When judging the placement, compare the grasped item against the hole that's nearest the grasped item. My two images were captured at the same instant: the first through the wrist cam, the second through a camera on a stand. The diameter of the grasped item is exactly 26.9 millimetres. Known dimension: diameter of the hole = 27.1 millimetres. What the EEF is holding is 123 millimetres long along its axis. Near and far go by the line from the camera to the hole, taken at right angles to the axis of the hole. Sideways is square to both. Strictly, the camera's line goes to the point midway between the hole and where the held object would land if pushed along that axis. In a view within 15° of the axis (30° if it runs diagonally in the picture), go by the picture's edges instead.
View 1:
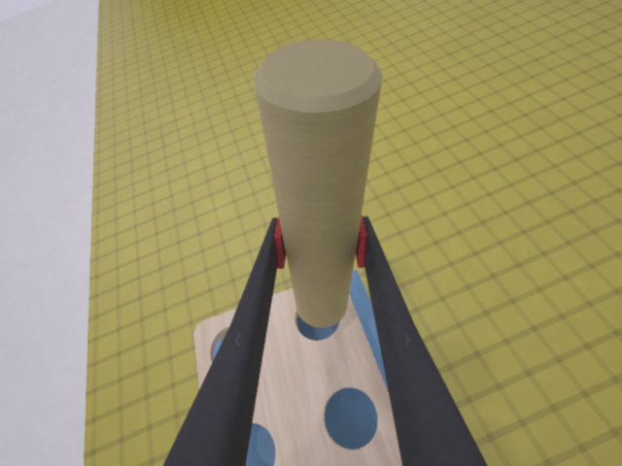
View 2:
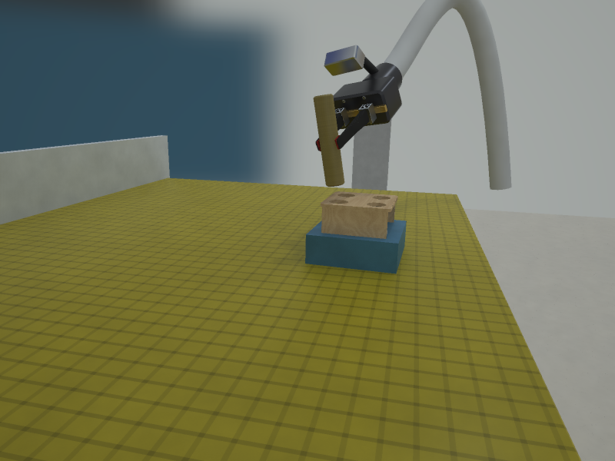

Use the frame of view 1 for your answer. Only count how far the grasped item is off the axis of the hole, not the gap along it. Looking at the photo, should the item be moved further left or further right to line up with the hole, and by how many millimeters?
Further left, 5.6 mm
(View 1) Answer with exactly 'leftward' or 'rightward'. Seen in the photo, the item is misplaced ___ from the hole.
rightward
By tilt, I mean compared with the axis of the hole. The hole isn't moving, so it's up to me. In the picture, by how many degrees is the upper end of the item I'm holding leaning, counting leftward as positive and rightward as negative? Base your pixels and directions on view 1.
-10°
